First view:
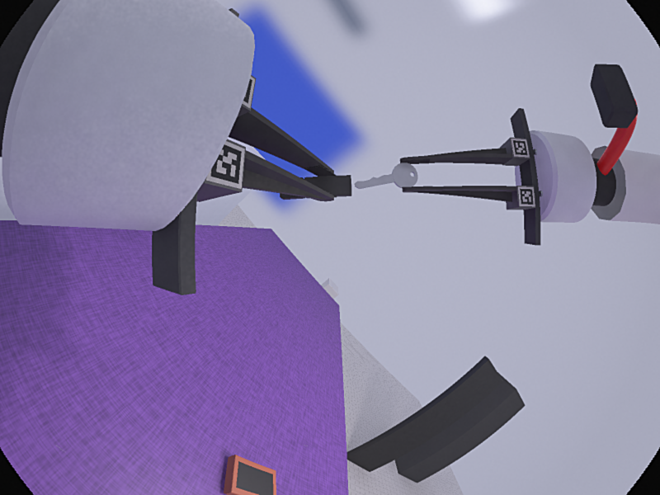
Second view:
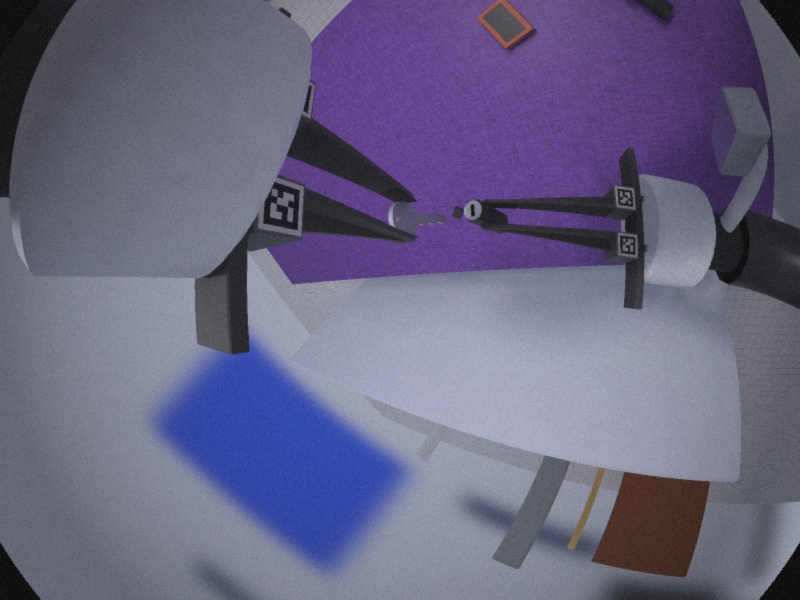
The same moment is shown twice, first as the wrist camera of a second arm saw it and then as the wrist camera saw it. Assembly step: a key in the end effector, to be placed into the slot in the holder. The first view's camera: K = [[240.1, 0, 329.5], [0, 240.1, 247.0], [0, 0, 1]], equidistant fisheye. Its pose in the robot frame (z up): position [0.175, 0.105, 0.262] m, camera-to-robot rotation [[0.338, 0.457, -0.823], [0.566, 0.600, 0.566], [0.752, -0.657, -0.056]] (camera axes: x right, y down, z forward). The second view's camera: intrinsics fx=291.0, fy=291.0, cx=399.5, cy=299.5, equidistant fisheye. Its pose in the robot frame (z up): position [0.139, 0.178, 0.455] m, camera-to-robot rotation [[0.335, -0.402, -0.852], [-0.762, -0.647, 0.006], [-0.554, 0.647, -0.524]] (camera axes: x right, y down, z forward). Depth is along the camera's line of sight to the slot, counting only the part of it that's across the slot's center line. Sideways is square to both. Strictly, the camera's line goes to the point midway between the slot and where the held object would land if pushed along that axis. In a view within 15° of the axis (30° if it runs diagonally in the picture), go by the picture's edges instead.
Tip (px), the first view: (354, 185)
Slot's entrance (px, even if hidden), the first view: (351, 185)
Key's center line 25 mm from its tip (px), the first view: (384, 179)
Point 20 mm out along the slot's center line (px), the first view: (379, 185)
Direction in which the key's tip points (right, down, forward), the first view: [-0.98, 0.21, 0.06]
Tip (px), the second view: (445, 220)
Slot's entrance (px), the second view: (472, 210)
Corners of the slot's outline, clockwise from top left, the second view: (470, 204), (474, 203), (475, 215), (471, 216)
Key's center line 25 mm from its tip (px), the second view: (422, 219)
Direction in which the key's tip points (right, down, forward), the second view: [0.69, -0.20, 0.70]
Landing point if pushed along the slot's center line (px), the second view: (448, 221)
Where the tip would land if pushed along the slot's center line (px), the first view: (350, 185)
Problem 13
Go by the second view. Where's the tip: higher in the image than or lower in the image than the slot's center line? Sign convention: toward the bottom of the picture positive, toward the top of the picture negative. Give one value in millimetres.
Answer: +13.2
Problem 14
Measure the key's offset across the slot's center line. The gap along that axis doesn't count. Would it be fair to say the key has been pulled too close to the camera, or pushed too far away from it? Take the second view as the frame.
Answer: pushed
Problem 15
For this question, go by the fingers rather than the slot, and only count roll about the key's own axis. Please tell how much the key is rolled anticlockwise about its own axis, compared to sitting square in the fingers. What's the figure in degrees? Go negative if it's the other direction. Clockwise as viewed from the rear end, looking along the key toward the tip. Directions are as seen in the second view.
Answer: 0
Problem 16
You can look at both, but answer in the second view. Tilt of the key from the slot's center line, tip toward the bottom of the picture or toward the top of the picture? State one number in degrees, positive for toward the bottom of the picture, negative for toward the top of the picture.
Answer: -9
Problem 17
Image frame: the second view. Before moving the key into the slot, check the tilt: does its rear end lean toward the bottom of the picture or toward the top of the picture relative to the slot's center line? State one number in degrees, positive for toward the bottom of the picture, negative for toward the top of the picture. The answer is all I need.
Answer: +9
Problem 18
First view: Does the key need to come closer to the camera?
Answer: Yes.
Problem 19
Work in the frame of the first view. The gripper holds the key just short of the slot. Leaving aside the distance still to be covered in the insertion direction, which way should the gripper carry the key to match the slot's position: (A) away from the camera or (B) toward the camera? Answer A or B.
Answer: B
